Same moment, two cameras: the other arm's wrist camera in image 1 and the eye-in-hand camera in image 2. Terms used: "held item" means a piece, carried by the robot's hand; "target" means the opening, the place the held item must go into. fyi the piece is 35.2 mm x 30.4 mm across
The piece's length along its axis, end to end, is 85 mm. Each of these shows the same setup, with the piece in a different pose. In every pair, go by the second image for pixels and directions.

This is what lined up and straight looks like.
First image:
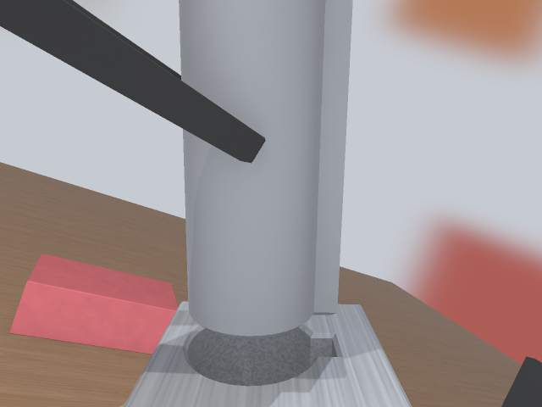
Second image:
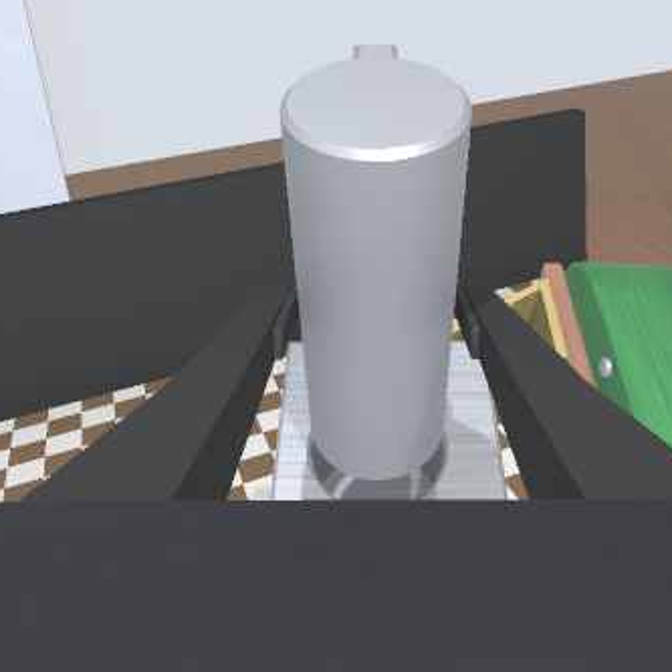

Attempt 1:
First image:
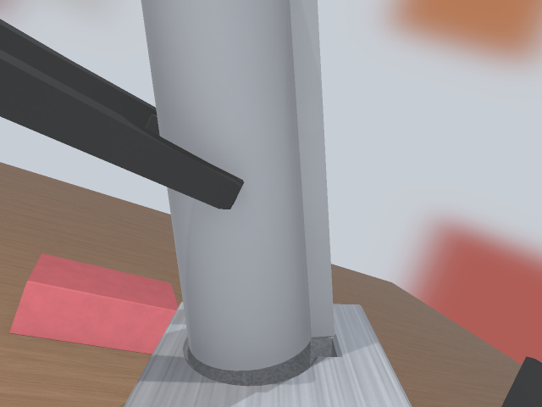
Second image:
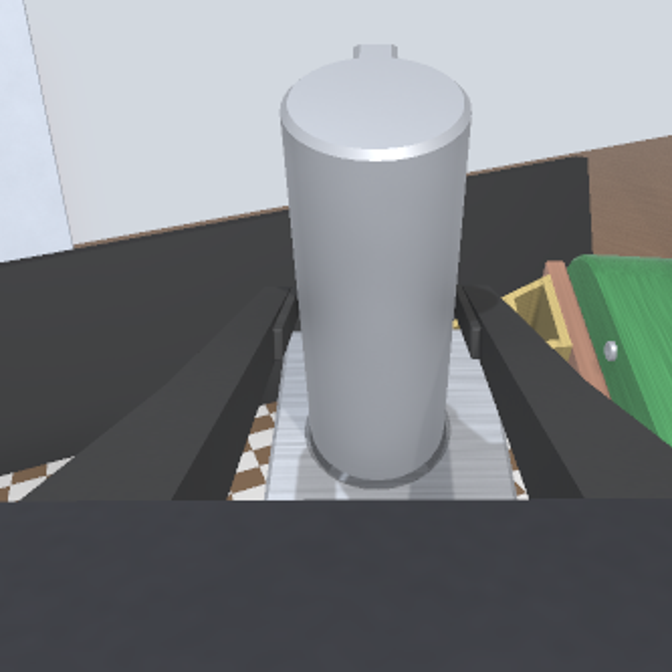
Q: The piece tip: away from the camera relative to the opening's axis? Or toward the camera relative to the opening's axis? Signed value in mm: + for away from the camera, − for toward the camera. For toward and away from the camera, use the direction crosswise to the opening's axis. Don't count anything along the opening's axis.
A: -0.1
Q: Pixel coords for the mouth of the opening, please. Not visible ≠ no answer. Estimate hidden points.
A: (377, 426)
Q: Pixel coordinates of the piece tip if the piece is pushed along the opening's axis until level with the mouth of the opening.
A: (377, 426)

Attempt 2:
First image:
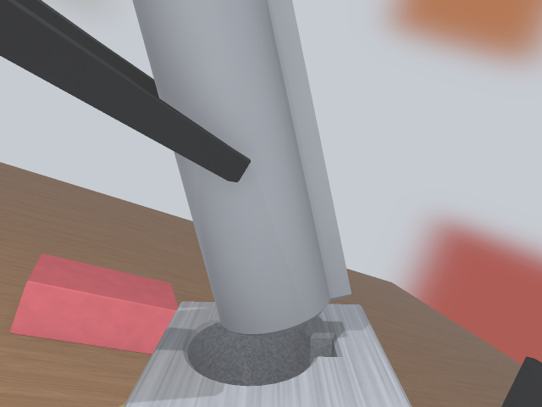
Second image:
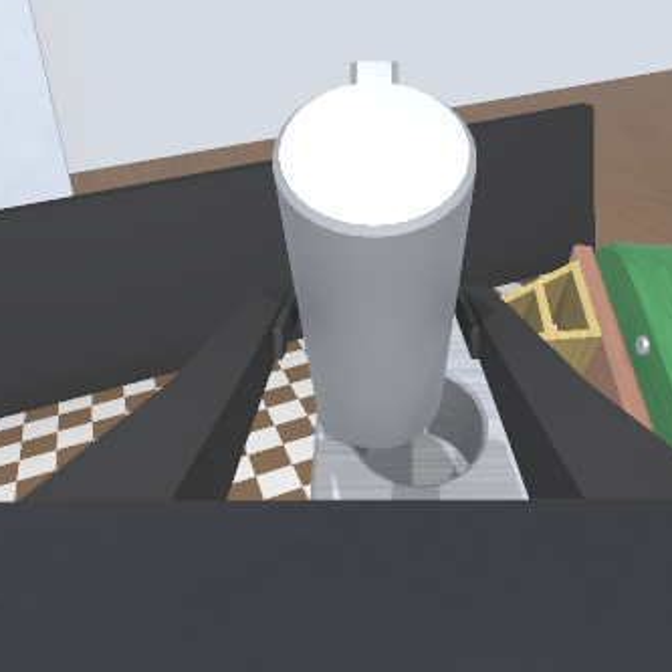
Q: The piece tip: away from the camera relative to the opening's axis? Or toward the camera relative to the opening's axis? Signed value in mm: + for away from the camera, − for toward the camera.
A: 5.5
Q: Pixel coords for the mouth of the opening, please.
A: (417, 421)
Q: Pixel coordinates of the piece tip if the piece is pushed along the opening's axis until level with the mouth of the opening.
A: (378, 400)
